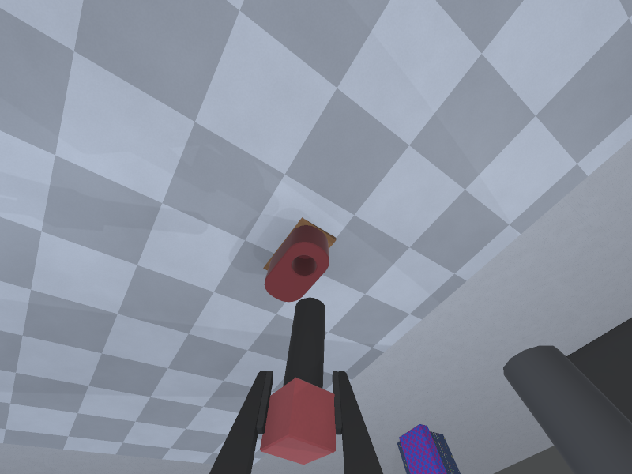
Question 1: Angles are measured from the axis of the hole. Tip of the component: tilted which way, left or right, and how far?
2° to the right
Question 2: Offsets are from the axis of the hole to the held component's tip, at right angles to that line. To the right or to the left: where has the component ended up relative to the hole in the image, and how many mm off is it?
To the right, 5 mm
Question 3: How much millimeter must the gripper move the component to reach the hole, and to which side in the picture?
5 mm to the left
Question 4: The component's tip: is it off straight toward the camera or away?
Toward, by 7°.
